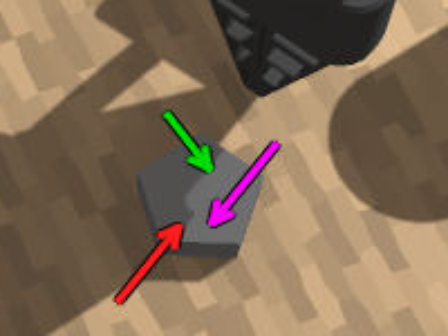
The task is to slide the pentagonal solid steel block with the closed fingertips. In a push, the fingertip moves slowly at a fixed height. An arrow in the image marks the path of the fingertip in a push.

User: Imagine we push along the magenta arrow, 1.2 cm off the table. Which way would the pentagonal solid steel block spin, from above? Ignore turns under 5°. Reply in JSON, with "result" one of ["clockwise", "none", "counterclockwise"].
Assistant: {"result": "clockwise"}
